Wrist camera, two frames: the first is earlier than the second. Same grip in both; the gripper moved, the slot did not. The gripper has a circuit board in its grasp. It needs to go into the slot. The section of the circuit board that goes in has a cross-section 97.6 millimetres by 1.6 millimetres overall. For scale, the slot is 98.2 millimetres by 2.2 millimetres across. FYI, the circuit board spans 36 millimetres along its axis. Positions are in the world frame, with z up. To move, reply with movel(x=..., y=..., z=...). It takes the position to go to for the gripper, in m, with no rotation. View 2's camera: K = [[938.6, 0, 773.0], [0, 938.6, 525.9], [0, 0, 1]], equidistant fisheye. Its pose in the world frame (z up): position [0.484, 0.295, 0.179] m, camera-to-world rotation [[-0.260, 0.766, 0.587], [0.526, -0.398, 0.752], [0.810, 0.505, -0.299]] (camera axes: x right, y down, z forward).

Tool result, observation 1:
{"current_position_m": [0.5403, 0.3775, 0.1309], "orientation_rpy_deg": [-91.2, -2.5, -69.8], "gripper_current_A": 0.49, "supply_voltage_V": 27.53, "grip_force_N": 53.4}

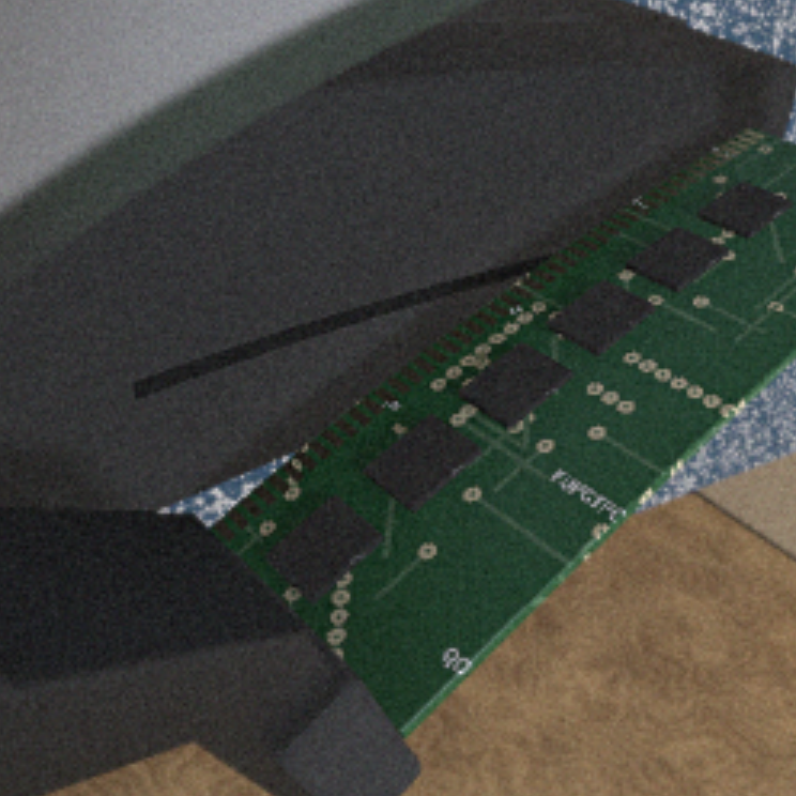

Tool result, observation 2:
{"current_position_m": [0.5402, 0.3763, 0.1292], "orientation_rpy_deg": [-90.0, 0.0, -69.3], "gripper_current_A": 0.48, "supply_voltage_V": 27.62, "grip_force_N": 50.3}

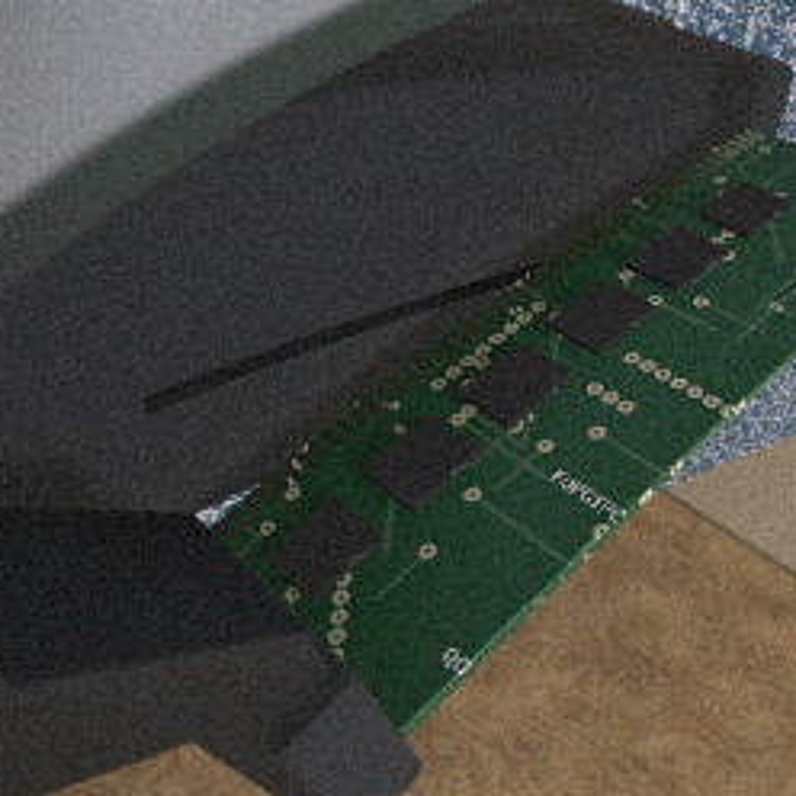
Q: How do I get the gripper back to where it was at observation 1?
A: movel(x=0.5403, y=0.3775, z=0.1309)
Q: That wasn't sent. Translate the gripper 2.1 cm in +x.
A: movel(x=0.5612, y=0.3763, z=0.1292)
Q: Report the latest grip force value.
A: 50.3 N
